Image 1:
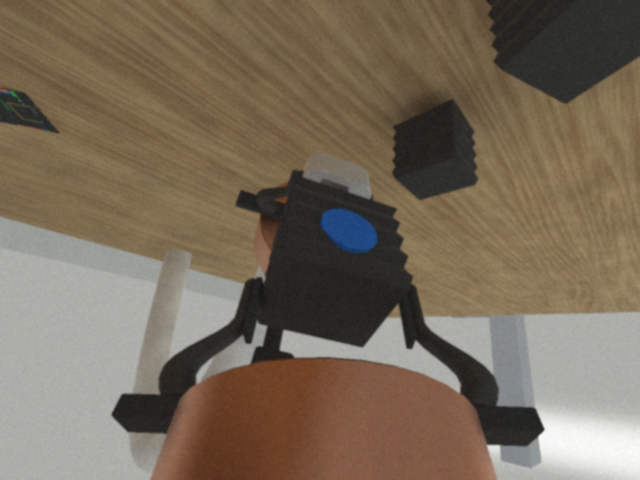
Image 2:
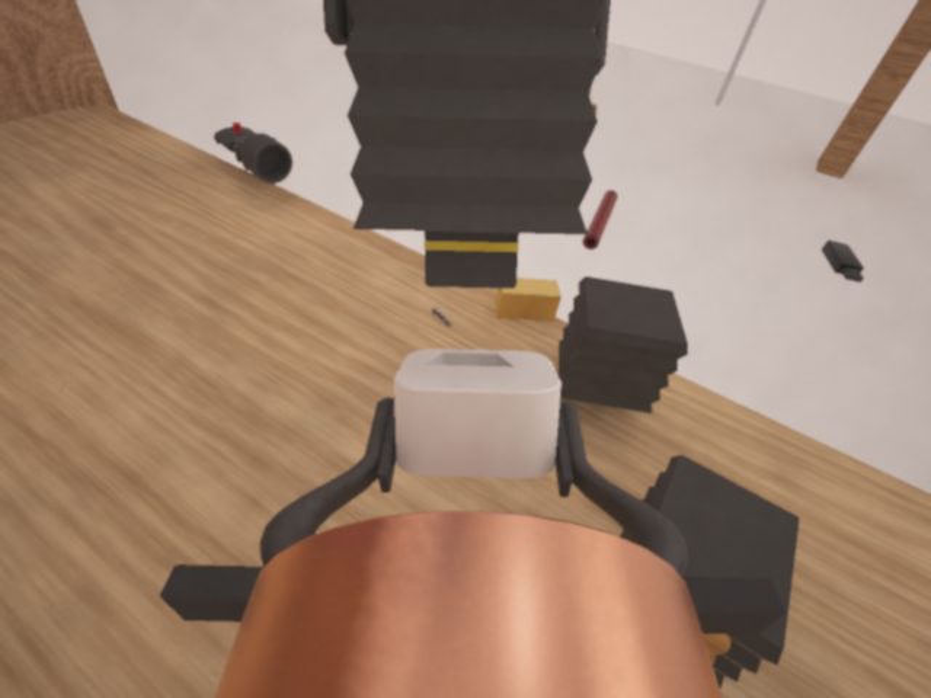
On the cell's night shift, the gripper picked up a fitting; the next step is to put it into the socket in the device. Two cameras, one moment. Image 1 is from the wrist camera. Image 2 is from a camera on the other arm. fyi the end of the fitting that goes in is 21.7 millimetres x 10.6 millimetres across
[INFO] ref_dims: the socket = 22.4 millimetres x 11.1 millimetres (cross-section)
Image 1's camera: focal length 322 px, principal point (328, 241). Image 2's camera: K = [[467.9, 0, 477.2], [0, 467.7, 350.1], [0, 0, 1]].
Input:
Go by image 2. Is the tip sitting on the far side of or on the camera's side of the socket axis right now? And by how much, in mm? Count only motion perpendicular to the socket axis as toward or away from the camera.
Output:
0.0 mm
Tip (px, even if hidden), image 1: (331, 211)
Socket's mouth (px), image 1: (332, 191)
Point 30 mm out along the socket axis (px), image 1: (331, 224)
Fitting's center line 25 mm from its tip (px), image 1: (330, 244)
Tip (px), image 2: (471, 284)
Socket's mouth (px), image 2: (470, 359)
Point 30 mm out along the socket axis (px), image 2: (472, 240)
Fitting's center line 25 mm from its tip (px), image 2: (473, 177)
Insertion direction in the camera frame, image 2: [-0.02, 0.96, 0.27]
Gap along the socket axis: 19.3 mm
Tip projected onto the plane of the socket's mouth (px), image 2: (469, 359)
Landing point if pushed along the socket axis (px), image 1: (332, 191)
